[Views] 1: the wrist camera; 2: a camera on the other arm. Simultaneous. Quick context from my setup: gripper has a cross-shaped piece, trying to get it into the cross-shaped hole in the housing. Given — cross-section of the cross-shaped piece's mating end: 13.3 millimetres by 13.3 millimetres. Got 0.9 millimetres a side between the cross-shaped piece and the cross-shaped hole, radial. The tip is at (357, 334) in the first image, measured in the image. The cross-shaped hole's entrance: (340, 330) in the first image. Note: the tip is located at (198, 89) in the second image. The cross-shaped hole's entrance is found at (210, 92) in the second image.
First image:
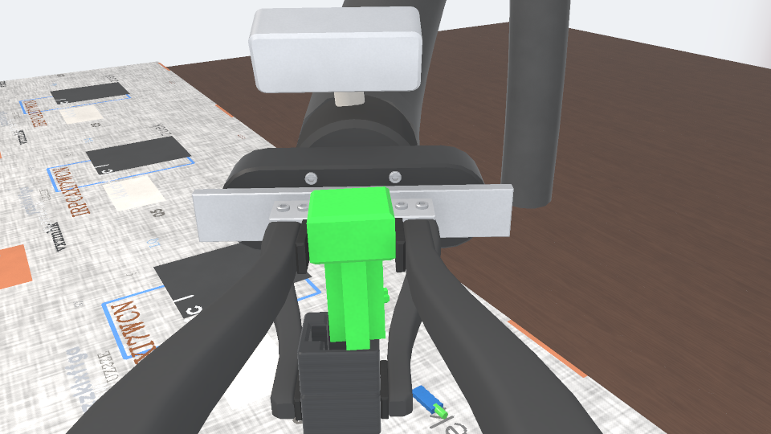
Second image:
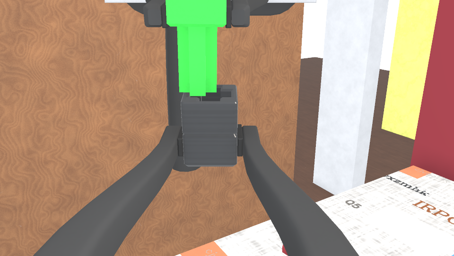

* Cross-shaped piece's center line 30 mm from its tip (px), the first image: (351, 220)
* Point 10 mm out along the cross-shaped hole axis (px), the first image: (338, 294)
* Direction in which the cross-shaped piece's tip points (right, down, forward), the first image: [0.03, 0.92, 0.38]
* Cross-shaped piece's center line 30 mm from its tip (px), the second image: (197, 3)
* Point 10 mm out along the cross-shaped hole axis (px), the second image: (209, 65)
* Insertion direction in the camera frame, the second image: [0.00, 0.91, 0.42]
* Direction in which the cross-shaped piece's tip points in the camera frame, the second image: [-0.02, 0.91, 0.41]
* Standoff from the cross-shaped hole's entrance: 0 mm
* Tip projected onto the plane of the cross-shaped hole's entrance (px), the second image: (198, 90)
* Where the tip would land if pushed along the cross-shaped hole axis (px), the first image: (357, 335)
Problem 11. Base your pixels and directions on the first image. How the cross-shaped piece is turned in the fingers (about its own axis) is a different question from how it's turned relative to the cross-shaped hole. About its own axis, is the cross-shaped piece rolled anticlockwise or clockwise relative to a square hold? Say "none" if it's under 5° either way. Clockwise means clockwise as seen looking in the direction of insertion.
none
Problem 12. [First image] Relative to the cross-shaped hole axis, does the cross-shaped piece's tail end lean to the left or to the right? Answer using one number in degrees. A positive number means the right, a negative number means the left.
-1
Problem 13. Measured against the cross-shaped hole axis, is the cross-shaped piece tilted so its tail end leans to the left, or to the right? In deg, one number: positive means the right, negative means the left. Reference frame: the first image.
-1
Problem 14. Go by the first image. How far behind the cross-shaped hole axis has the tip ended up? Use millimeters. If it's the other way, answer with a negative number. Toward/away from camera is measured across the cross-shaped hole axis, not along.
-2
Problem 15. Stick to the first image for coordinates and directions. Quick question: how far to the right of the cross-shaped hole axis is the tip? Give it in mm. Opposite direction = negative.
+4
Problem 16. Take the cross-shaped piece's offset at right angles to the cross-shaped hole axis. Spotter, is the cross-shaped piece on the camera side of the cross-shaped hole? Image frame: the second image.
No
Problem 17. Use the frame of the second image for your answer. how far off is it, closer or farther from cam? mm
farther, 3 mm
